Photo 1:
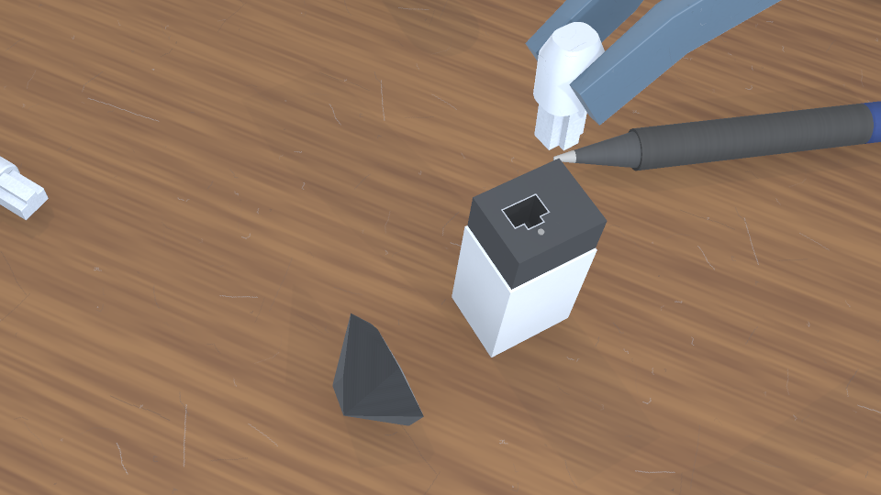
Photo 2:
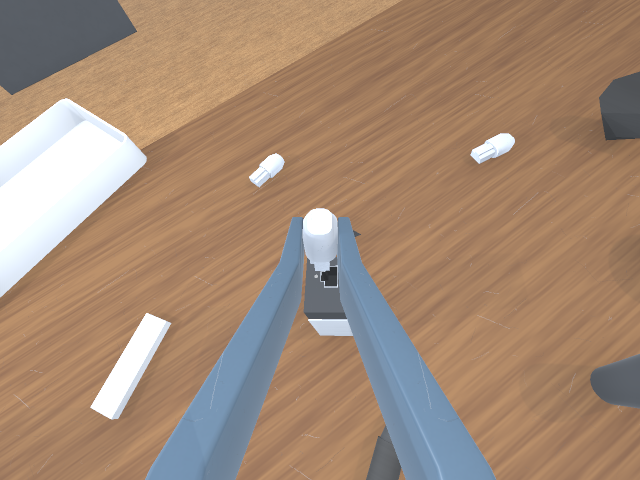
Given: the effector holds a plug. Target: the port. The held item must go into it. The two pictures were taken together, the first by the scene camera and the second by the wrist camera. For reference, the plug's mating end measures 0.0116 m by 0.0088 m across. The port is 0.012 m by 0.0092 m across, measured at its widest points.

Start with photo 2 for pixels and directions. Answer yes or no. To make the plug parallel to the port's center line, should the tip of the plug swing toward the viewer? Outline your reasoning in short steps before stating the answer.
If it were straight, the plug would be seen about 24° from end-on
It's seen about 23° from end-on
Its back end leans 24 - 23 = 1° toward the viewer, so its tip points away from the viewer
Final answer: Yes
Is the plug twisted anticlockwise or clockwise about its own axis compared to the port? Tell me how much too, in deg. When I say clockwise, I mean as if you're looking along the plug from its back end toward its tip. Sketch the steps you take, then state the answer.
Across its tip, its midline runs from x=312, y=259 to x=331, y=259
Matched to the port, that would run from x=312, y=258 to x=331, y=259
So it's rolled about 2° anticlockwise
Final answer: Anticlockwise, 2°
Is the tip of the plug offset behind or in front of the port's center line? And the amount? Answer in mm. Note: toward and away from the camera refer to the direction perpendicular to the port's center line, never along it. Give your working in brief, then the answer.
Photo 2: tip at x=322, y=259, port at x=331, y=276
Photo 1: tip at x=558, y=134, port at x=525, y=211
Let g be the gap along the axis, d the offset away from photo 2's camera, and s the offset to the right in photo 2
s ≈ -1.4 mm
In photo 2 it looks 8.7 mm out along the axis: 0.36 g + 0.93 d + 0.01 s = 8.7
In photo 1 it looks 22.5 mm out along the axis: 0.56 g - 0.76 d + 0.34 s = 22.5
Solving: g = 35.2 mm, d = -4.3 mm
Final answer: In front, 4.3 mm
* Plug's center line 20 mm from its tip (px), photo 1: x=567, y=81
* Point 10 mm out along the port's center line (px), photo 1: x=530, y=192
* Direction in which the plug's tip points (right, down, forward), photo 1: [-0.02, 0.59, 0.81]
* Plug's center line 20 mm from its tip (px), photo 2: x=320, y=239
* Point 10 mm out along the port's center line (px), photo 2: x=329, y=270
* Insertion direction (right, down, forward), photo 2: [0.14, 0.46, 0.88]
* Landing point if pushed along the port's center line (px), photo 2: x=331, y=283
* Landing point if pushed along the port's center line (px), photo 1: x=537, y=205
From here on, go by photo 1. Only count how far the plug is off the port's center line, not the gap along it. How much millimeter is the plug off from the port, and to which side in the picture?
2.9 mm to the right
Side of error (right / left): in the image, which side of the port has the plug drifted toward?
Right
